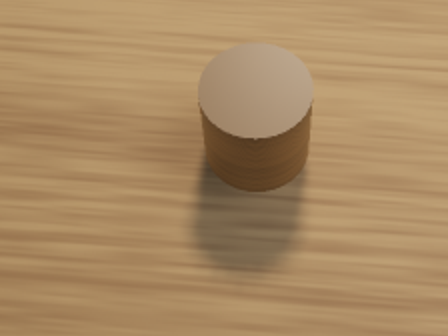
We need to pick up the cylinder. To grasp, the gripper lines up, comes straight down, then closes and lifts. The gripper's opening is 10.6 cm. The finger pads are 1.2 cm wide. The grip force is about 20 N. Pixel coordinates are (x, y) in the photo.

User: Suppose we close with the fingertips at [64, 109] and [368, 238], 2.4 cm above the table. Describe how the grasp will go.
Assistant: The fingers miss it, and close on air.
